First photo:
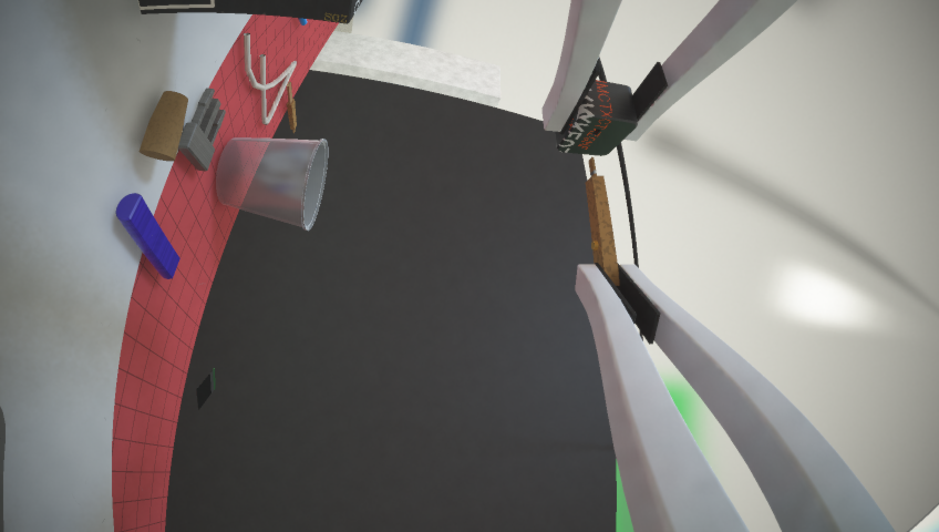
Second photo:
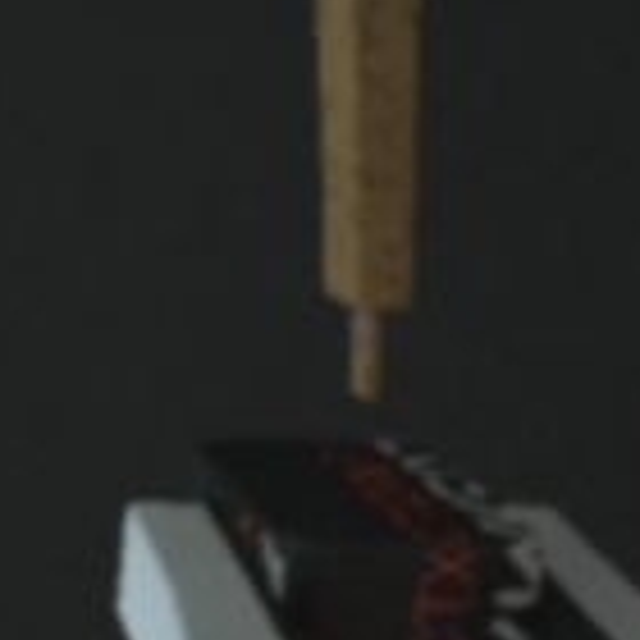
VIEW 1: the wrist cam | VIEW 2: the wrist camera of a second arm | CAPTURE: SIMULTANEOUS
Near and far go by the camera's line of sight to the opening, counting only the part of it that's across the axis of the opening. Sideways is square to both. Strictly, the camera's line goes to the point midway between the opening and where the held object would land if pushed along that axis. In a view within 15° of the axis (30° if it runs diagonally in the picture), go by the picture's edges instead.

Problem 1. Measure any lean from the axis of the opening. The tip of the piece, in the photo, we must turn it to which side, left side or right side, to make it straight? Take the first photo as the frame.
right
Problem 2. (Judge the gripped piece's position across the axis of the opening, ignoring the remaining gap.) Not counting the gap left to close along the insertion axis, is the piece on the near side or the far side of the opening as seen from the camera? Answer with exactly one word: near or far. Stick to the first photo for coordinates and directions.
far
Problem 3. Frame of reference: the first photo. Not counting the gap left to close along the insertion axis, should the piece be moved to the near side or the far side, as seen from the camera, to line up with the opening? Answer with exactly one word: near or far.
near
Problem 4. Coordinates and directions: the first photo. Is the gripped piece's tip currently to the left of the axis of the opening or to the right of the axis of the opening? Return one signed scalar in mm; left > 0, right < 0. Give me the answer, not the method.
3.2
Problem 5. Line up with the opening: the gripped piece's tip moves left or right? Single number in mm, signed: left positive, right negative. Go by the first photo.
-3.2
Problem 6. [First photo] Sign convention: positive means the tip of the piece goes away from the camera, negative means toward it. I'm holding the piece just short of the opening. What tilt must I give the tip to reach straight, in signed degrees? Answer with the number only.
2
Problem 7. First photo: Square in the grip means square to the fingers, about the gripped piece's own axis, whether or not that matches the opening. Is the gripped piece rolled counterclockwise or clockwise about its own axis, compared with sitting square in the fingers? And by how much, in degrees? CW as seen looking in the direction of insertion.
Can't tell exactly from this view: somewhere between 13° clockwise and 17° counterclockwise. A closer look or another angle would help.
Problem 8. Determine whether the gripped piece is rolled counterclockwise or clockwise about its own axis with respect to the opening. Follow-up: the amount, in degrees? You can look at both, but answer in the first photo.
Unclear from this view: somewhere between 17° clockwise and 13° counterclockwise. I'd look again from closer, or from another side.
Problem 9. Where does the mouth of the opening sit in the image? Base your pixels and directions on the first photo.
(596,132)
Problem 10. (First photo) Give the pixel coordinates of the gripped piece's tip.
(591,158)
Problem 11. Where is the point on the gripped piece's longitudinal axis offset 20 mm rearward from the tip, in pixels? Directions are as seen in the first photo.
(598,209)
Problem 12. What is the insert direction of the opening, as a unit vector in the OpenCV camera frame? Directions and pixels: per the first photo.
[0.00, -0.99, 0.14]
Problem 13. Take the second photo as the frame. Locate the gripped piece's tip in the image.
(364,395)
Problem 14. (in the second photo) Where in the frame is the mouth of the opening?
(399,503)
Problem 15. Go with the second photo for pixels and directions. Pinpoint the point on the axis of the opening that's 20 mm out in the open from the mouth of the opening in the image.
(422,263)
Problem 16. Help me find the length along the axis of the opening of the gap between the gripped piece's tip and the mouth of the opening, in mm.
7.0
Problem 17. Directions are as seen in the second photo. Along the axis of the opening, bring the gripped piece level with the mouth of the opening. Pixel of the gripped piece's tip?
(357,473)
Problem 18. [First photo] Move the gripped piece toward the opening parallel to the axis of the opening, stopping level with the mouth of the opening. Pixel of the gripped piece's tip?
(589,142)
